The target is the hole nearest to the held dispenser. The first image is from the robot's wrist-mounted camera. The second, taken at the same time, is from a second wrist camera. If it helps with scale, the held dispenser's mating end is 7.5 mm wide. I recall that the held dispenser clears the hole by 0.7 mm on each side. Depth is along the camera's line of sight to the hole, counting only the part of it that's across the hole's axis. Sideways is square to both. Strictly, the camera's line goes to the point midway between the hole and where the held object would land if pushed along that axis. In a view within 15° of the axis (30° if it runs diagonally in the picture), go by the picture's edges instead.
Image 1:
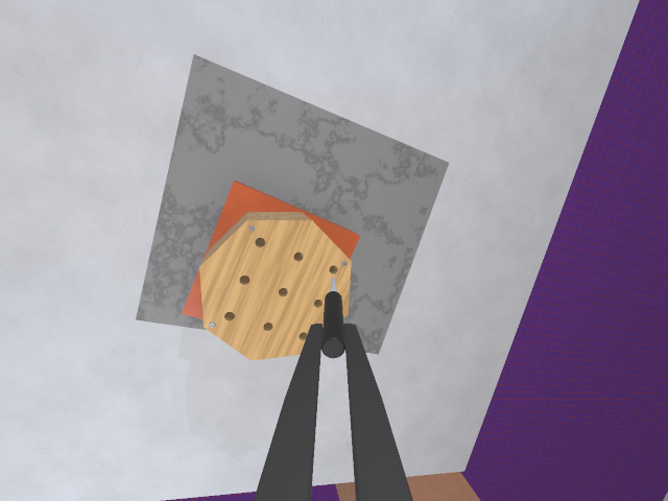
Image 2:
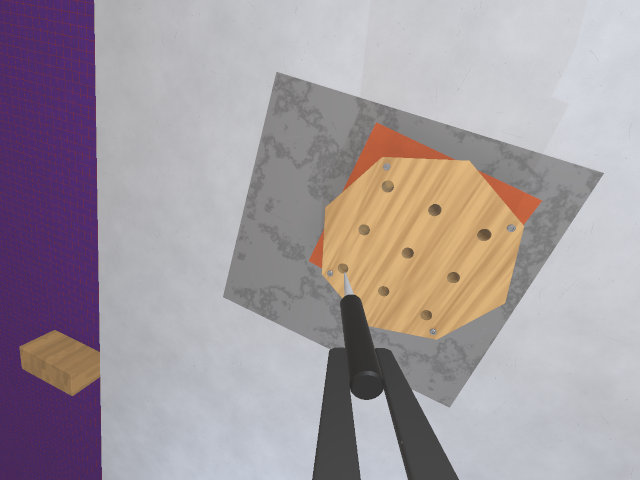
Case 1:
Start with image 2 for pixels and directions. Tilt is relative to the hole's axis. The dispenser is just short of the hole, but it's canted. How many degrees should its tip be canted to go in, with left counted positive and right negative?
-14°
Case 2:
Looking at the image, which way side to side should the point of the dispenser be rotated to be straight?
Right
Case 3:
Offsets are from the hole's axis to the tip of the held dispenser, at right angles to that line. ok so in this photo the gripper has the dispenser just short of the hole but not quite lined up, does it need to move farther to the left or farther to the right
farther to the left
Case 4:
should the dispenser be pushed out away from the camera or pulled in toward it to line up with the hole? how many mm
pushed out away from the camera, 3.6 mm
